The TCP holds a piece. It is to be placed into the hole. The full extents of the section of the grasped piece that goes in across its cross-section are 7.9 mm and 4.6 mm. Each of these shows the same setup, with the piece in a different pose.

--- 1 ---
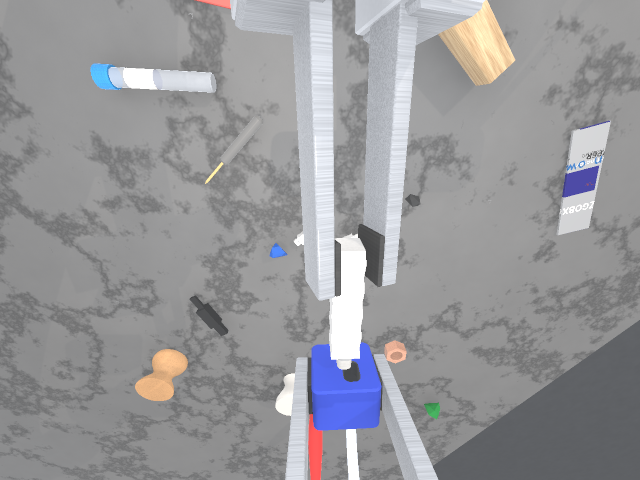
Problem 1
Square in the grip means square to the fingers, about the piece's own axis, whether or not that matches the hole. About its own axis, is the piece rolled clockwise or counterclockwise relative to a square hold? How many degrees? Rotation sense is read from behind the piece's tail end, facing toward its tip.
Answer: 18° clockwise
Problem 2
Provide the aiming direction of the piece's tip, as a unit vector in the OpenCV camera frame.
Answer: [0.01, 0.93, 0.37]

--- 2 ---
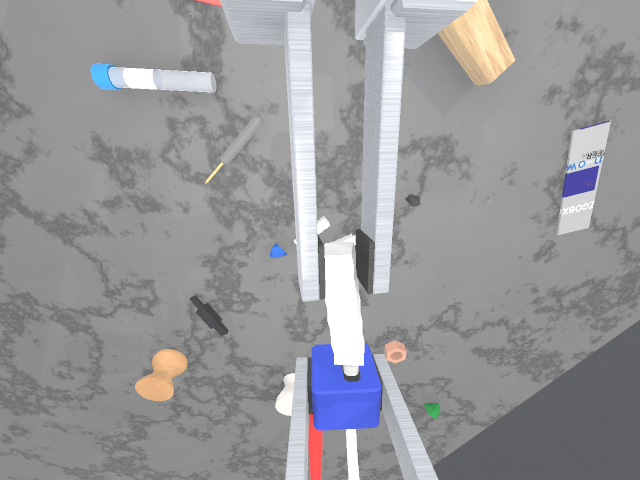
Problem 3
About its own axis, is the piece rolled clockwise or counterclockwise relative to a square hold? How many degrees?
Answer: 19° clockwise
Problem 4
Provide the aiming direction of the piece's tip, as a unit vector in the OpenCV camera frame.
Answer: [0.13, 0.93, 0.33]

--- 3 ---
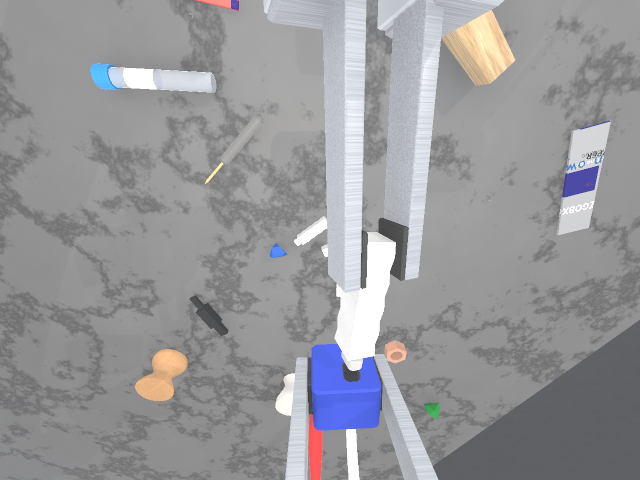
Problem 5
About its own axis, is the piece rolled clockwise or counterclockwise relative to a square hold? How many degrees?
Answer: 0°
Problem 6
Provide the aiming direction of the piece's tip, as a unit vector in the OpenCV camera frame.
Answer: [-0.11, 0.95, 0.30]

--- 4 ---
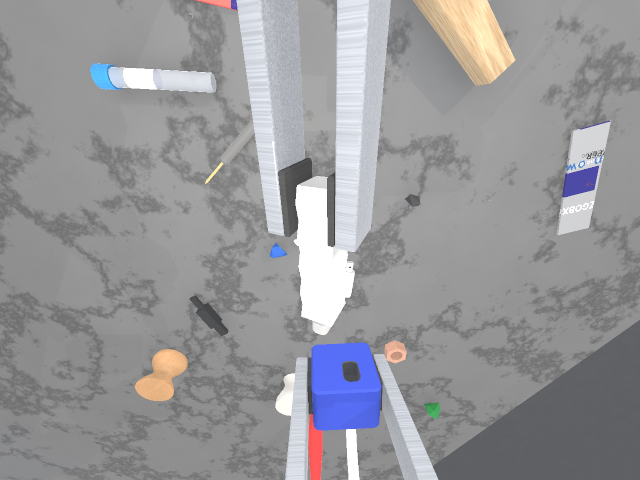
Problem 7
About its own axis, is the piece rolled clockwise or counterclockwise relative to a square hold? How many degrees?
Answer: 0°
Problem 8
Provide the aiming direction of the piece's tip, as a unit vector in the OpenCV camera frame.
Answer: [0.01, 0.89, 0.45]

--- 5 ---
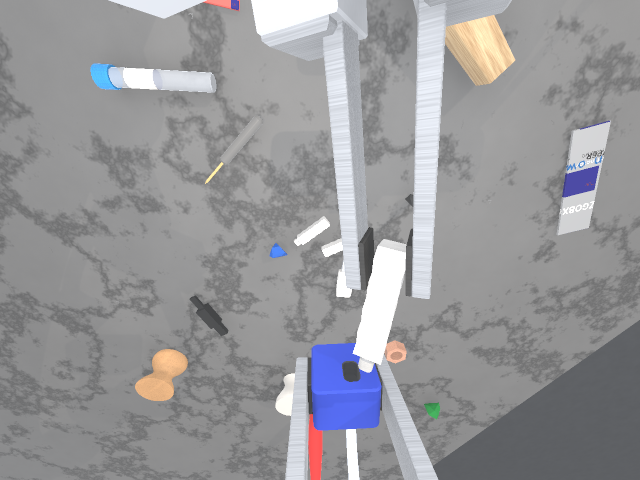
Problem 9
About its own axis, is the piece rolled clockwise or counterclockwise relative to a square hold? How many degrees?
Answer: 1° counterclockwise
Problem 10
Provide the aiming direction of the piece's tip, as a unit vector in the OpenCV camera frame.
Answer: [-0.15, 0.95, 0.28]

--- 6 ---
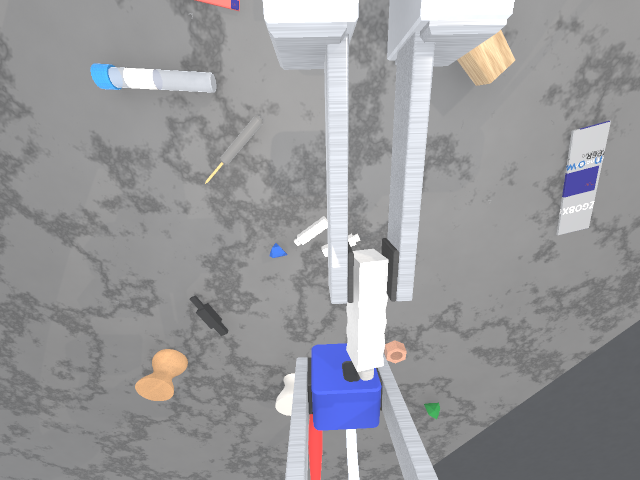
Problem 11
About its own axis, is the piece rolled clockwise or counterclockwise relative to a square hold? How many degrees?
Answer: 12° counterclockwise
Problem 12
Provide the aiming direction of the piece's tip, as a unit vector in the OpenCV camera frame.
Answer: [0.03, 0.95, 0.30]

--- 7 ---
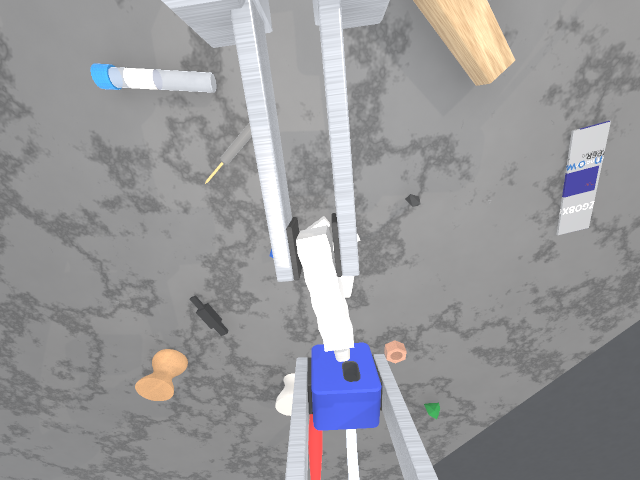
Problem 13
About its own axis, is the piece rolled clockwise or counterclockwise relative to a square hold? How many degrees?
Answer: 2° clockwise
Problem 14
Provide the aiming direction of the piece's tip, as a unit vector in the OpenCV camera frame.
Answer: [0.23, 0.93, 0.28]

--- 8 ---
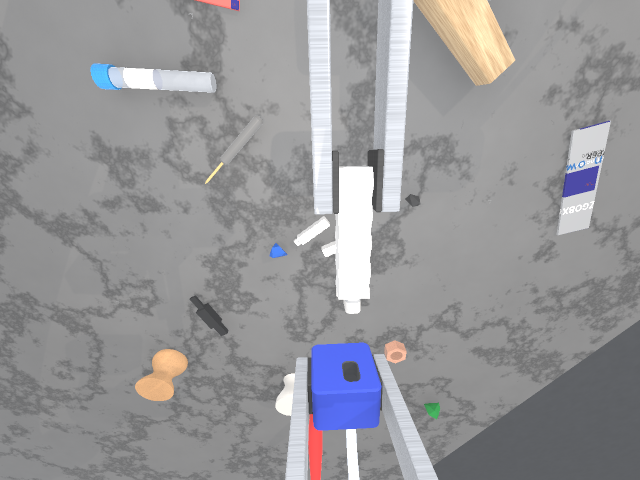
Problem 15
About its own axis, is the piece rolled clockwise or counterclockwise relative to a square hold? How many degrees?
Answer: 0°
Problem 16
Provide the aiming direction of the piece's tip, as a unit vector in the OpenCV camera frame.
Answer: [0.03, 0.95, 0.30]
